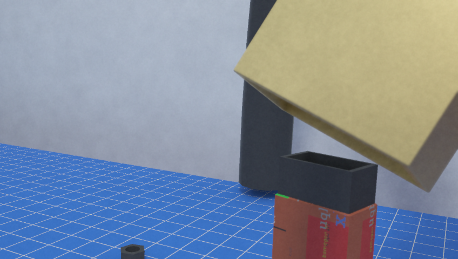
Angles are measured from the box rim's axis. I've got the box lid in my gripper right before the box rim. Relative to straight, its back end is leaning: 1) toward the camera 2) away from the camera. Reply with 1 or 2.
2
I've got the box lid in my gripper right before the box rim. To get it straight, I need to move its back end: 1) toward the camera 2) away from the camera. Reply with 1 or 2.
1
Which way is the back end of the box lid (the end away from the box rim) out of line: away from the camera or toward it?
Away from the camera
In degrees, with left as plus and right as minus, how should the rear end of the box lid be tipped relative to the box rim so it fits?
+28°
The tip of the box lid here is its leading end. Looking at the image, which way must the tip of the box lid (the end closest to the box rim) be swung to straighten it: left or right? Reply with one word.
right
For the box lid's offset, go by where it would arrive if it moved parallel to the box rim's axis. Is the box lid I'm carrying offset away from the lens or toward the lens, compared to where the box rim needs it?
It's offset toward the lens.
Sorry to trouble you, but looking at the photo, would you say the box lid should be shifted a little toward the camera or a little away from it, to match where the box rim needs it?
away
